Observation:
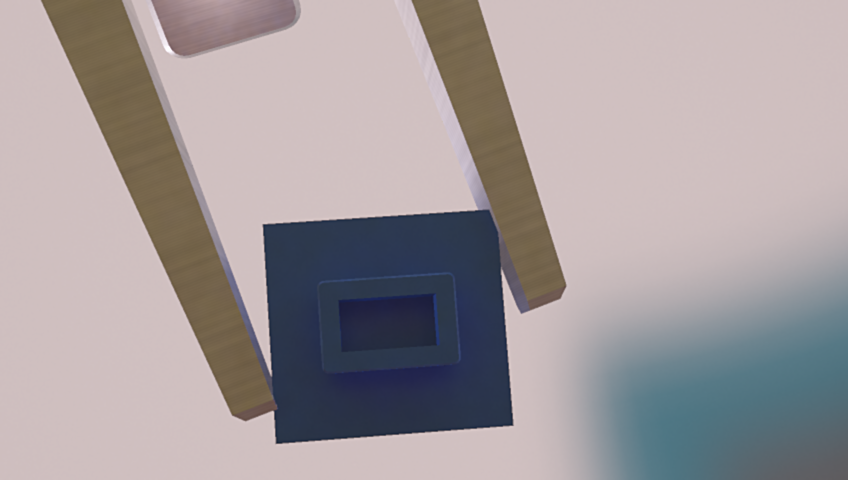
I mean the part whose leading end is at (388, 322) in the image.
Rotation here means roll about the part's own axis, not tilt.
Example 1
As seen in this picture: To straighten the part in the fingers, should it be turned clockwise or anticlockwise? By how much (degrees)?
17° anticlockwise

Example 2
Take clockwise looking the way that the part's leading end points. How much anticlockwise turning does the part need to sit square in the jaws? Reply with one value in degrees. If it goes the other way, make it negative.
-17

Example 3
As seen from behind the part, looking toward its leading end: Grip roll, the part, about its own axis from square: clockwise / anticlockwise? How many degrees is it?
17° anticlockwise

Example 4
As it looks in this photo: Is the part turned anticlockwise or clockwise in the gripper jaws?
clockwise

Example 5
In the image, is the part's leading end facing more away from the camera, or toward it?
toward
